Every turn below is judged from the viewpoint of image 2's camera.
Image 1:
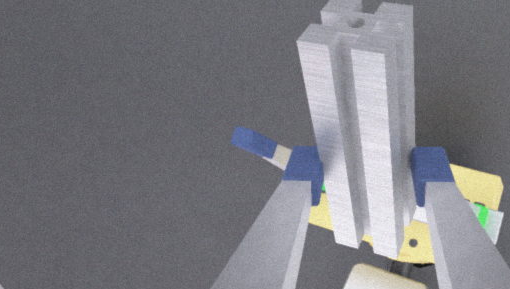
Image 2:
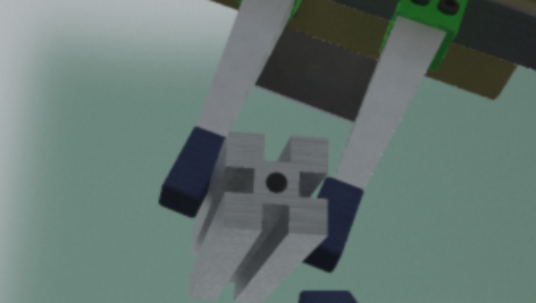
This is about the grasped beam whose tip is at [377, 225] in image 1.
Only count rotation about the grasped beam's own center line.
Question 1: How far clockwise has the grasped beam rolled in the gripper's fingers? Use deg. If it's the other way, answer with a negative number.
-20
